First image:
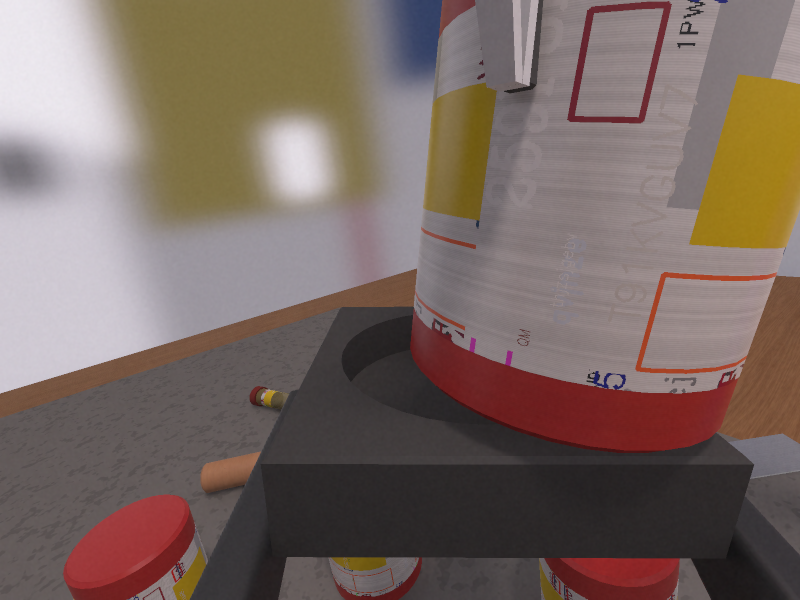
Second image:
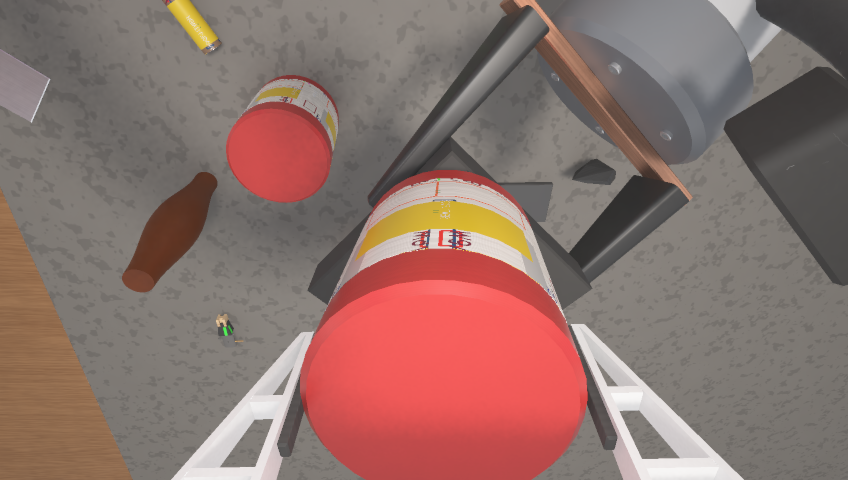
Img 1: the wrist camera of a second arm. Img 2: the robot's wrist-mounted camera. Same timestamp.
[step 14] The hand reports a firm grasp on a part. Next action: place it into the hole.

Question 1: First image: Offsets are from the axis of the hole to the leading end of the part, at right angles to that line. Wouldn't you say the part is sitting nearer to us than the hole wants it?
Yes

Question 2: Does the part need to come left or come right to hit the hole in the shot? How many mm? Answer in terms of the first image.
Left, 20 mm

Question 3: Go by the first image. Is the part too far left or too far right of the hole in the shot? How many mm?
Right, 20 mm

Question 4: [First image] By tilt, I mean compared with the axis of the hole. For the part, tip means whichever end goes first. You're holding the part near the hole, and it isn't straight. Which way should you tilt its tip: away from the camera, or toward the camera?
away

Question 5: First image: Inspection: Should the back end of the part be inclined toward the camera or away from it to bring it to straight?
The back end should be inclined 2° toward the camera.

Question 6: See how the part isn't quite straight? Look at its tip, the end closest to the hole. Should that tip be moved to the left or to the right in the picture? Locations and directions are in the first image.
Right
